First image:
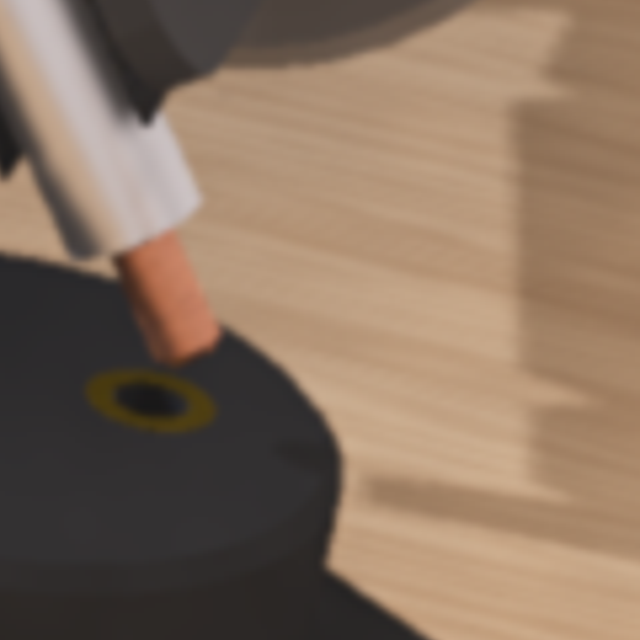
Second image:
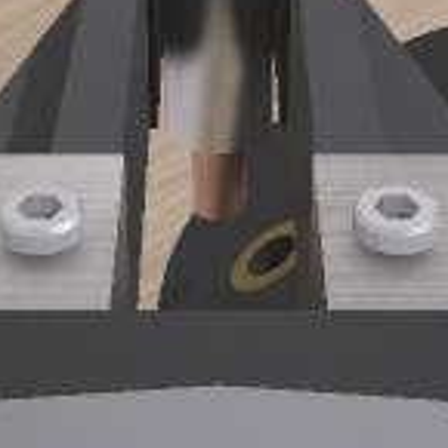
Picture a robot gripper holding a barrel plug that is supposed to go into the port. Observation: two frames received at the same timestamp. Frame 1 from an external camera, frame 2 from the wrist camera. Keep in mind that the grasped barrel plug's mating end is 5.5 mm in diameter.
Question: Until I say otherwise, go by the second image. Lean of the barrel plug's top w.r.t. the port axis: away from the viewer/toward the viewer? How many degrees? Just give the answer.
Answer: toward, 17 deg
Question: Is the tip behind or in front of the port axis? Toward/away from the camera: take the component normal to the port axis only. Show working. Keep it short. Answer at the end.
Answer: The second image: tip at (218, 211), port at (271, 255)
The first image: tip at (191, 353), port at (150, 400)
Let g be the gap along the axis, d the offset away from the second image's camera, and s the offset to the right in the second image
s ≈ -1.5 mm
In the second image it looks 7.0 mm out along the axis: 0.89 g + 0.45 d = 7.0
In the first image it looks 4.2 mm out along the axis: 0.9 g - 0.42 d - 0.12 s = 4.2
Solving: g = 6.1 mm, d = 3.5 mm
=> behind
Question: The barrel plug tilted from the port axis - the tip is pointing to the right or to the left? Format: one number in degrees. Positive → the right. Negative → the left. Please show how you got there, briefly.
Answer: Tip at (218, 211)
20 mm back along its center line: (218, 47)
If it were straight, that would be at (107, 71)
The difference has a component of 100.9 px to the right
At about 9.92 px/mm, that's 100.9 / 9.92 = 10.2 mm
Its top leans asin(10.2 / 20) = 31° that way, so its tip points to the left
=> -31
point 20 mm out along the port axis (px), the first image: (195, 170)
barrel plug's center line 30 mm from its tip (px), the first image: (34, 5)
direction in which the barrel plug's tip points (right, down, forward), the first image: [0.40, 0.89, 0.21]
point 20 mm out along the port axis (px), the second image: (161, 115)
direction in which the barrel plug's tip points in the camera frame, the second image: [0.00, 0.89, 0.45]
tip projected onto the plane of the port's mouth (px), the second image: (250, 252)
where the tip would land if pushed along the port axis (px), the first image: (178, 423)
